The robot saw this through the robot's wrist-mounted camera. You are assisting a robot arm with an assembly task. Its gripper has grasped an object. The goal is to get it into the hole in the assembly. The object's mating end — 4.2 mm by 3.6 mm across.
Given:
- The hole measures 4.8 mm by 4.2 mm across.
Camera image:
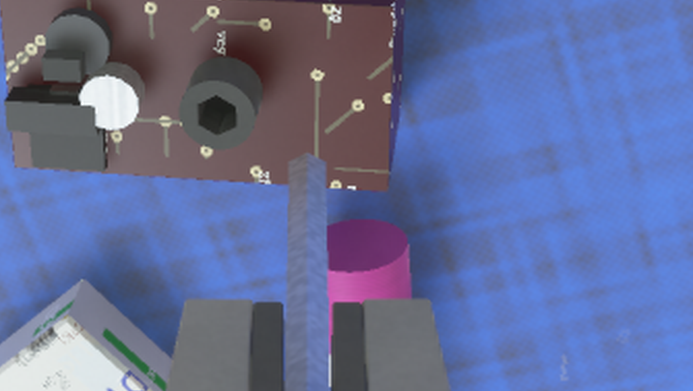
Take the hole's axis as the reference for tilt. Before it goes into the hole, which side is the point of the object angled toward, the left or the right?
It's angled toward the left.
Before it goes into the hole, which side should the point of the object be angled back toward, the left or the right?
It should be angled back toward the right.
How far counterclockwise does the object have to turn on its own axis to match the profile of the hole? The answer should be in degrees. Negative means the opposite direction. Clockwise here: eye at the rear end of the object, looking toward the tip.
0
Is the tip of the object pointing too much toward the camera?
No
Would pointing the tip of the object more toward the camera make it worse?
No
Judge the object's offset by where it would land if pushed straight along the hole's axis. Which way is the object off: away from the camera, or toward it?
toward
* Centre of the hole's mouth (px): (216, 115)
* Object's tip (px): (307, 169)
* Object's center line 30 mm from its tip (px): (307, 338)
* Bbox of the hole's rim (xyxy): [197, 96, 236, 134]
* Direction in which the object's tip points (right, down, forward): [0.00, -0.50, 0.87]
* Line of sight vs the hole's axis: 29°
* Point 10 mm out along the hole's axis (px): (200, 160)
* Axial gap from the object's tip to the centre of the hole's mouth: 11.2 mm
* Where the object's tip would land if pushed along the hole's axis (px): (319, 119)
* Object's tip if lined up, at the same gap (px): (198, 165)
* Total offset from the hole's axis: 11.0 mm
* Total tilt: 7°
